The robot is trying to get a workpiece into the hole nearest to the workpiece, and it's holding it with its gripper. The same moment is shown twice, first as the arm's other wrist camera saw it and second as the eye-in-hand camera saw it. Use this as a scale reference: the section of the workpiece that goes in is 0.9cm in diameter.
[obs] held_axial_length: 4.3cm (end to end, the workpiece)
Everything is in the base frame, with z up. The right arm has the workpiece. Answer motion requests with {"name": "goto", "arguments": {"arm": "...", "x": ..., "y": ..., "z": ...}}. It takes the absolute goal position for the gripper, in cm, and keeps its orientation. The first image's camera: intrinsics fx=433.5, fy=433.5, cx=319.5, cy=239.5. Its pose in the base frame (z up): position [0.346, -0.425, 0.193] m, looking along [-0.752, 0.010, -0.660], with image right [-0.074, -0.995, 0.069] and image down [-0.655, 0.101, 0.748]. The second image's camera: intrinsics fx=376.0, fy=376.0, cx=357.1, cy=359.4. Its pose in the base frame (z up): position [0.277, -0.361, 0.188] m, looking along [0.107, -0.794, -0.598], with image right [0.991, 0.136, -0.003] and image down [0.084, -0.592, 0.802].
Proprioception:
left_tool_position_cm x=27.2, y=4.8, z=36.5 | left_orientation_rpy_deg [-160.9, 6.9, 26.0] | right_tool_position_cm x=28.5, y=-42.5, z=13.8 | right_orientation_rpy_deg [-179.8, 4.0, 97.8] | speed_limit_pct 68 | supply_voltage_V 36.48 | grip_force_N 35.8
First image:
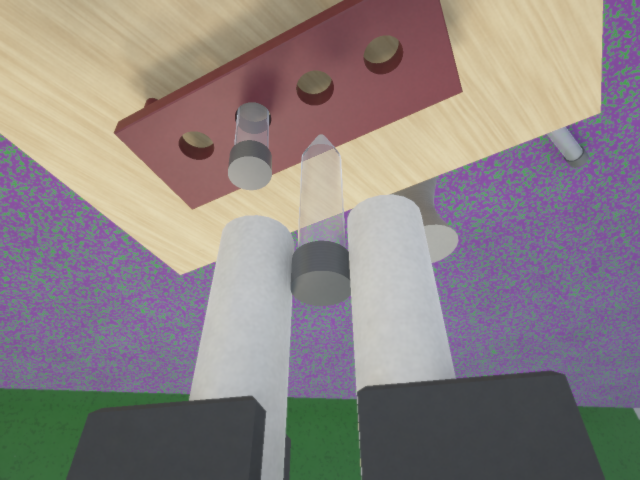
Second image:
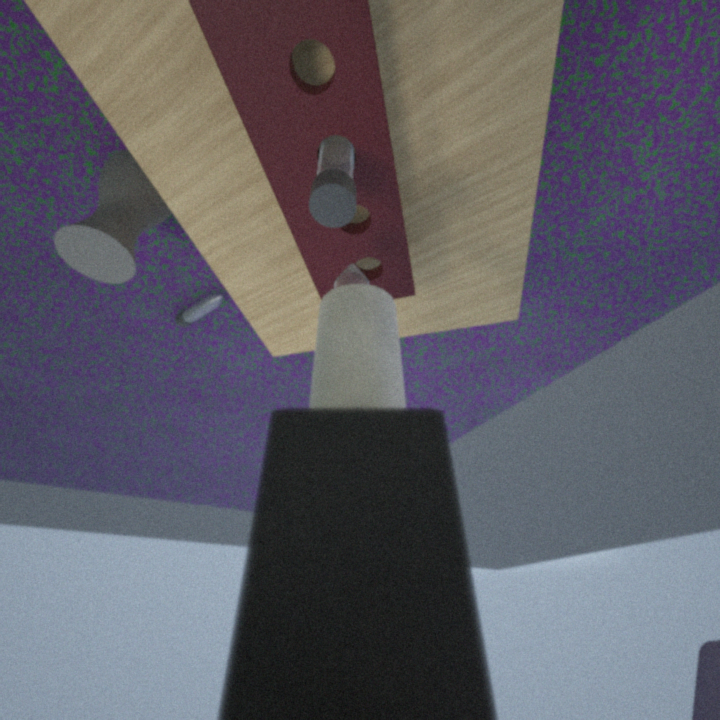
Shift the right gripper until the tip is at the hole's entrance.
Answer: {"name": "goto", "arguments": {"arm": "right", "x": 28.5, "y": -42.5, "z": 11.6}}
